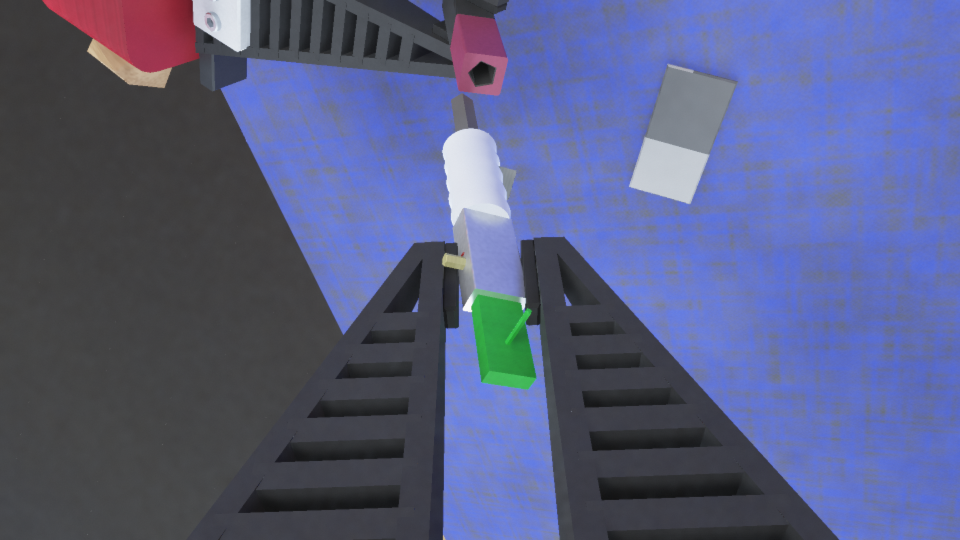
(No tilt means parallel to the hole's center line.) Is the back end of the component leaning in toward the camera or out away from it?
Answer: away

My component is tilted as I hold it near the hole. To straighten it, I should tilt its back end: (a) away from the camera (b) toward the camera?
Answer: b

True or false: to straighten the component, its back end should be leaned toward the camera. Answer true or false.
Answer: true

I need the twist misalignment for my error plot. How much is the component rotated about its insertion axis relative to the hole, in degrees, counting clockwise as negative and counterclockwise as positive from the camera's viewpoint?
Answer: -11°

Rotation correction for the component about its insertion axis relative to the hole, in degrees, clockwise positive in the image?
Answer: -11

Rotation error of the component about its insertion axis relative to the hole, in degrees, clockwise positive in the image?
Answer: +11

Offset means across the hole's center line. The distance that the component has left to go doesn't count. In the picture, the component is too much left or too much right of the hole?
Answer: Too much left

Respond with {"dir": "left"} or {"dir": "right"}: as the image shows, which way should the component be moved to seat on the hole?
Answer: {"dir": "right"}

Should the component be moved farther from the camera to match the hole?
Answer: No

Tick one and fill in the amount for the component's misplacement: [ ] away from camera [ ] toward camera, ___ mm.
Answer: Away from camera, 4.5 mm

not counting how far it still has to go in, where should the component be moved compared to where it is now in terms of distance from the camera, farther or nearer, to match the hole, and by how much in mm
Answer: nearer, 4.5 mm
